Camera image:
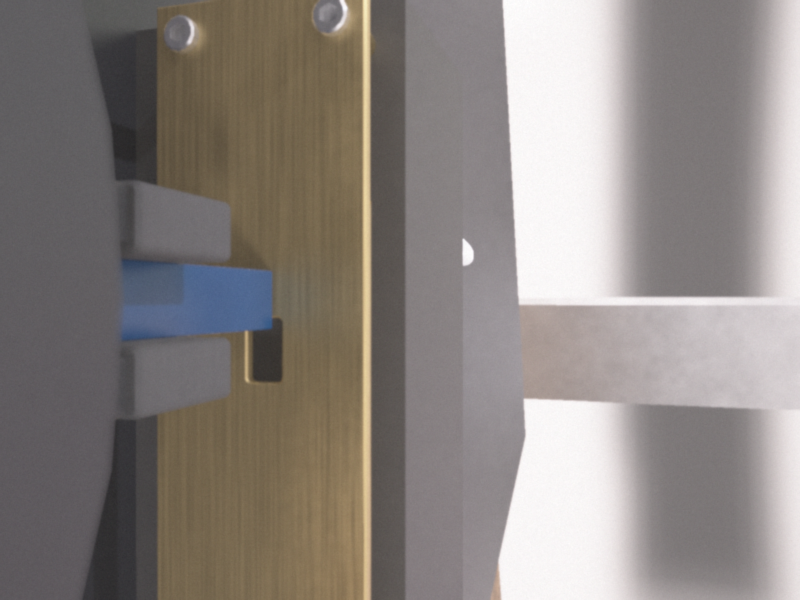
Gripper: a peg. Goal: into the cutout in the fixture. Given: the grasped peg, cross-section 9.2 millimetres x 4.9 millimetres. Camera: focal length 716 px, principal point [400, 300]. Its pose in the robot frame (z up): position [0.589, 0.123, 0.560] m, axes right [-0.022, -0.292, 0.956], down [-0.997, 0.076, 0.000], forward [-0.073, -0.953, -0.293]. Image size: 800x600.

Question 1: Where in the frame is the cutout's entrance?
[264, 350]

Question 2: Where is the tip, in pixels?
[258, 299]

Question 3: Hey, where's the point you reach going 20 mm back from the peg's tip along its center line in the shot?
[185, 299]

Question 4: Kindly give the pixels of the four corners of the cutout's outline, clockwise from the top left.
[246, 317], [281, 317], [281, 383], [246, 382]

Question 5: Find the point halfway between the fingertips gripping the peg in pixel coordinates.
[183, 299]

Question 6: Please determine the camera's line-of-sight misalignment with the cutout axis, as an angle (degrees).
28

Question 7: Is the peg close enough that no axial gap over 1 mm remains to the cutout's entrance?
Yes

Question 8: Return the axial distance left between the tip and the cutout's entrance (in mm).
0.2

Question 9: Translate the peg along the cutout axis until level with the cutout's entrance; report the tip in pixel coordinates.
[259, 299]

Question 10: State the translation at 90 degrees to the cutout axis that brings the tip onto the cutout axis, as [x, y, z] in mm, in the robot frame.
[-8.0, 0.6, 0.9]

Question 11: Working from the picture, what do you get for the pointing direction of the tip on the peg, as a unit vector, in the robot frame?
[-0.08, -1.00, 0.00]

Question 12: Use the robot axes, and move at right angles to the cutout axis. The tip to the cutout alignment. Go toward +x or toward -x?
-x

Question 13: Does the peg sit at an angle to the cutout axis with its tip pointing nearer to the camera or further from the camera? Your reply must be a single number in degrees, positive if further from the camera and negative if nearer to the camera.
0

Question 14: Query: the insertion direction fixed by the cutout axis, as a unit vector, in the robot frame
[-0.07, -1.00, 0.00]

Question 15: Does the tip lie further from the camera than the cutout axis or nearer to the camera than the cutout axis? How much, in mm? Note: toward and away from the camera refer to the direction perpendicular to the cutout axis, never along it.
0.3 mm further
